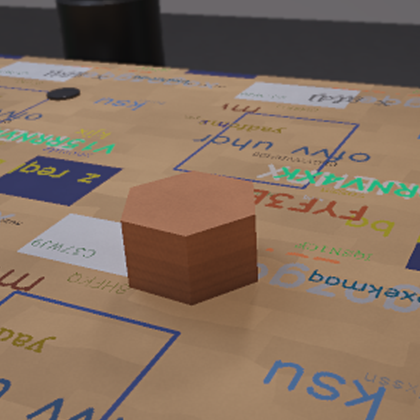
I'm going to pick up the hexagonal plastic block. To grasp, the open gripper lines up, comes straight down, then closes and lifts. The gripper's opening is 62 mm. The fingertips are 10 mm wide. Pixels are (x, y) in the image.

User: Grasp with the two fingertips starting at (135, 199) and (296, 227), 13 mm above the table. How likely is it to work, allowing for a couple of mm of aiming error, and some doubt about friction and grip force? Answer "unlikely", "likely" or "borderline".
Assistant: borderline
